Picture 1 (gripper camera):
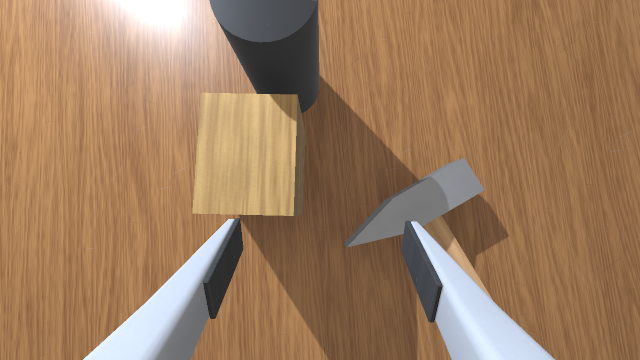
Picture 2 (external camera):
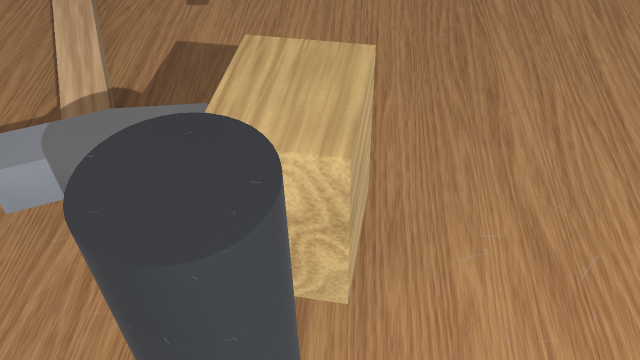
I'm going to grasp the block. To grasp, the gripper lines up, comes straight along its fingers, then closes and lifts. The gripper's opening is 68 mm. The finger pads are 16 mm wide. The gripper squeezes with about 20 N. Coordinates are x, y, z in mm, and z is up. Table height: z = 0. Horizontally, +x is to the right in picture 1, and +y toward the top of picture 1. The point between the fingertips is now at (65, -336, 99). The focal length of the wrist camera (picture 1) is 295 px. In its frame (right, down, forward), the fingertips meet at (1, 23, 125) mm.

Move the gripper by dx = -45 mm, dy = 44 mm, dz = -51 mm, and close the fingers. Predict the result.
It's held firmly, and lifts cleanly.

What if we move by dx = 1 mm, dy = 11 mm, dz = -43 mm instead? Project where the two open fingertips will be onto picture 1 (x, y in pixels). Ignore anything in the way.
(264, 208) and (383, 209)

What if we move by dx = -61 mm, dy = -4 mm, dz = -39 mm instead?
(151, 236) and (273, 238)

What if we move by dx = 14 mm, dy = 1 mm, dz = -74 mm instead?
(292, 223) and (393, 225)

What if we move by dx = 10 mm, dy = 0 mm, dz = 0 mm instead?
(266, 233) and (427, 235)

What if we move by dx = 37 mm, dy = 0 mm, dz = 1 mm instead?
(330, 233) and (493, 235)

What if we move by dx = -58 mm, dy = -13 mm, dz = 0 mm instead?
(103, 266) and (265, 268)

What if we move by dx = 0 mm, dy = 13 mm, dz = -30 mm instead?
(257, 205) and (386, 206)
